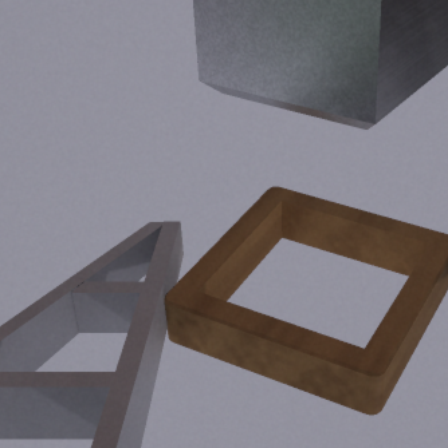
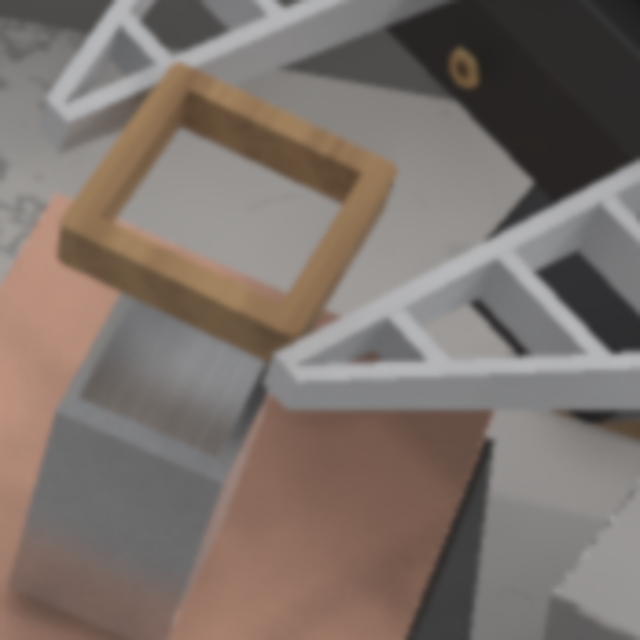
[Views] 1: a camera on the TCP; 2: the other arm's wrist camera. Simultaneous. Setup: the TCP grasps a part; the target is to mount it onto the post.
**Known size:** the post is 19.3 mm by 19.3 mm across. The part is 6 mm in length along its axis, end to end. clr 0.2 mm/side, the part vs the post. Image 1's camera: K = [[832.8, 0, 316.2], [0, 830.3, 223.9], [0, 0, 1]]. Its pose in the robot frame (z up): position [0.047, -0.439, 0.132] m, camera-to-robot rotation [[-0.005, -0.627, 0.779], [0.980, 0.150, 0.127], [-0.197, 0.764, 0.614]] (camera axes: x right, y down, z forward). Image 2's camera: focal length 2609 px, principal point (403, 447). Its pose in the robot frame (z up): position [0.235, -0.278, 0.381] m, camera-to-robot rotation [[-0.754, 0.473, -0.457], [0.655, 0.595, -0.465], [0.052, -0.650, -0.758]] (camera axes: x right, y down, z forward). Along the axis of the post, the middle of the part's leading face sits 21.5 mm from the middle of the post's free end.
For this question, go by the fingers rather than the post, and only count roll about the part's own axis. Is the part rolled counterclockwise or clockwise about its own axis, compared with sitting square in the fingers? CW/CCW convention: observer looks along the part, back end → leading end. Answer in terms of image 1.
Counterclockwise
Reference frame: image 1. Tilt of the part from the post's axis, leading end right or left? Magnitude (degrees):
1 degree right
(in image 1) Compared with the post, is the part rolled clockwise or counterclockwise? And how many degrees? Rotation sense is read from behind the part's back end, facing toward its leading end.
5 degrees clockwise
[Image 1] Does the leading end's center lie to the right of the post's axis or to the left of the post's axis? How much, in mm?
1.3 mm left
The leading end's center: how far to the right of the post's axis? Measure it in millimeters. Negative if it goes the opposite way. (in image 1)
-1.3
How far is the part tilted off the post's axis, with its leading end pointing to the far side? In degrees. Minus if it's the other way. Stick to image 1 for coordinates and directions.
-4
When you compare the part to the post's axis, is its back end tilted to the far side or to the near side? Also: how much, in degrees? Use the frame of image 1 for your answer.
4 degrees to the far side
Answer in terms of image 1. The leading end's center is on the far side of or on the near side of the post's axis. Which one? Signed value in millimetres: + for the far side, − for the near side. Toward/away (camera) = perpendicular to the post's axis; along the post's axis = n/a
-2.1
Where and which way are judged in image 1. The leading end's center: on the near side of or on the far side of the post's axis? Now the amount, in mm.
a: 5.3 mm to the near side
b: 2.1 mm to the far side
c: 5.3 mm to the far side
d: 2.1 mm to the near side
d
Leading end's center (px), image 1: (318, 266)
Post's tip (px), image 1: (333, 83)
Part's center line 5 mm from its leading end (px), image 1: (317, 299)
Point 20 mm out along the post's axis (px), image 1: (330, 245)
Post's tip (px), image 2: (175, 374)
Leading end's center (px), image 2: (224, 230)
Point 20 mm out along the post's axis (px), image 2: (214, 257)
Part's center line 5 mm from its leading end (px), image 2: (232, 199)
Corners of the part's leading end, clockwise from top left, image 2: (167, 96), (389, 202), (285, 374), (51, 260)
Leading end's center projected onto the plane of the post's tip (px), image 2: (182, 358)
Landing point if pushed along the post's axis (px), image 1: (319, 91)
